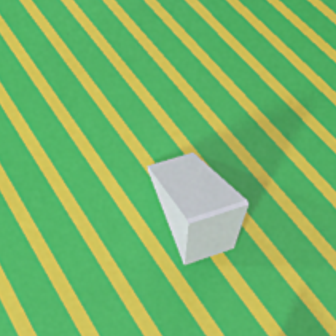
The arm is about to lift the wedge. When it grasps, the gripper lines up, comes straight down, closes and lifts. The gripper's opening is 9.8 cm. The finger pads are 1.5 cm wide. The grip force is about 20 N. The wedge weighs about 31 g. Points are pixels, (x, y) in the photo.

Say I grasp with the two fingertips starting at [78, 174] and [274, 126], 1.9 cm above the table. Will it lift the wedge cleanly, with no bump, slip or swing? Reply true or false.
false
